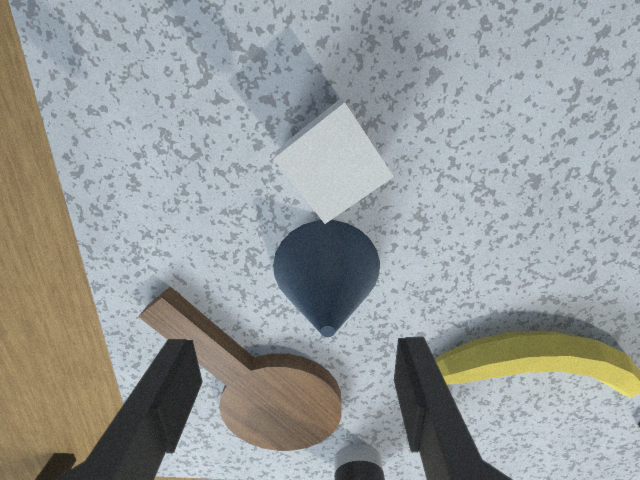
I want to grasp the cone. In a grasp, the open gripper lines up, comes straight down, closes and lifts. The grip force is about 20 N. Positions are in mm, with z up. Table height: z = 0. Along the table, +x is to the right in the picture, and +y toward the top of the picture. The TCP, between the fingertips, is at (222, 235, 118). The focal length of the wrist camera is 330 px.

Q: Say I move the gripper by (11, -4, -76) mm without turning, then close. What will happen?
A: The fingers miss it, and close on air.

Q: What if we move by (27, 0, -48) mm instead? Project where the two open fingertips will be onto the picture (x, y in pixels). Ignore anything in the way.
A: (292, 282) and (433, 281)

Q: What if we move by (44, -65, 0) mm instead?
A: (329, 479) and (487, 479)

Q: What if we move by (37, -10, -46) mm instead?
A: (313, 301) and (452, 300)

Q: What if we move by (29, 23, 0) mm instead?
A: (282, 302) and (500, 300)

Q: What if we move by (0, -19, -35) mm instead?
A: (231, 334) and (375, 333)

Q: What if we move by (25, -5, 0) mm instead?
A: (275, 372) and (469, 370)

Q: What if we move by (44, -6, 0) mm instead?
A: (332, 374) and (526, 373)

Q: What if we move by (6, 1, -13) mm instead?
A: (227, 330) and (406, 329)
